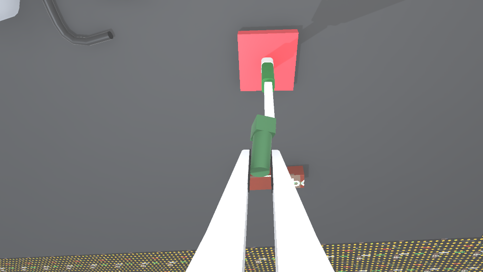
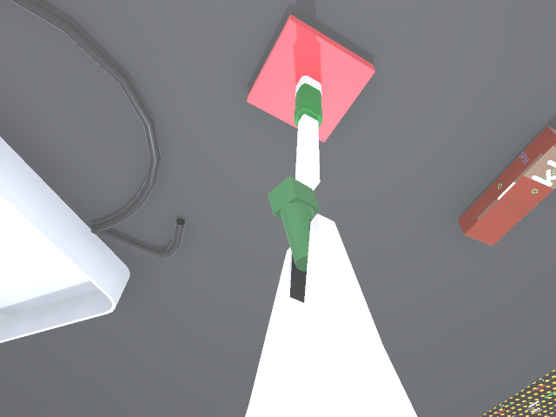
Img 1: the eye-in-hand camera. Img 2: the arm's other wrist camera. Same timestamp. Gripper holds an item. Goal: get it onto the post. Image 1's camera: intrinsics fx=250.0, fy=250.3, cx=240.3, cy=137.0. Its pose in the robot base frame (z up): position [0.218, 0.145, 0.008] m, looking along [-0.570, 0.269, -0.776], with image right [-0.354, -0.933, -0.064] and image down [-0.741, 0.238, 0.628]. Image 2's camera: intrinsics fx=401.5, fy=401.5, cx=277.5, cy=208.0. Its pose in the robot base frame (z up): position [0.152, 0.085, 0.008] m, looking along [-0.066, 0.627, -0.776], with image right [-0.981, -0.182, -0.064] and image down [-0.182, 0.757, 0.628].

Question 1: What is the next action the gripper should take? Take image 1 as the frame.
Tilt the item's back end 5° right and 21° to the near side, pivoting on its leading end. Turn it 16° counterclockwise, as seen from its back end. Shift the item 3.5 mm right and 5.1 mm to the far side. Then push it straight on.
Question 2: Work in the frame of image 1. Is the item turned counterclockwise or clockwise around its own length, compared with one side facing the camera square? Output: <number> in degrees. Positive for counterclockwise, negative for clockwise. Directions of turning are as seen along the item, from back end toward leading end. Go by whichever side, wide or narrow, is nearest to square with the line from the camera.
-14
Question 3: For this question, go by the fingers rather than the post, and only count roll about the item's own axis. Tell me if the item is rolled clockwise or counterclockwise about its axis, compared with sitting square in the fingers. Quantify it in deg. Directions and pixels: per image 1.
clockwise, 16°
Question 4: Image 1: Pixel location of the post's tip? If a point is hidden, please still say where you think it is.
[269, 125]
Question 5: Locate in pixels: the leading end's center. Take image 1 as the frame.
[263, 122]
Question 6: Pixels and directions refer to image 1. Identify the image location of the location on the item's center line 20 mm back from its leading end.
[261, 153]
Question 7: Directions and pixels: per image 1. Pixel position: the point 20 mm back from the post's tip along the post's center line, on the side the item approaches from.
[270, 147]
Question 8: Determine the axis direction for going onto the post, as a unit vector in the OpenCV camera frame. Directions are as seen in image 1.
[0.06, -0.63, 0.78]
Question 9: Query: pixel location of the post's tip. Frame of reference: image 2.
[307, 183]
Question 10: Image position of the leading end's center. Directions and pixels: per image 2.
[290, 191]
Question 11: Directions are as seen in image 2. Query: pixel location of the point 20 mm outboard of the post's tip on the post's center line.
[306, 218]
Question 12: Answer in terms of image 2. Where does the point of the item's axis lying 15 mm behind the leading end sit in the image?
[300, 224]
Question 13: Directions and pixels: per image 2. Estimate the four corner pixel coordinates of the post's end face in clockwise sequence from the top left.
[302, 175], [317, 183], [311, 190], [297, 183]
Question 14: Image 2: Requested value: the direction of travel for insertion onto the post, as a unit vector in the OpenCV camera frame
[0.06, -0.63, 0.78]
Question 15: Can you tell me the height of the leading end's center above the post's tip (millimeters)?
4.0 mm
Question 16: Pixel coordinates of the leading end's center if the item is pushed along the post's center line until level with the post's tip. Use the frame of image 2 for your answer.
[290, 184]
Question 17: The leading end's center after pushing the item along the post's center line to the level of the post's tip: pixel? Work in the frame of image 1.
[263, 118]
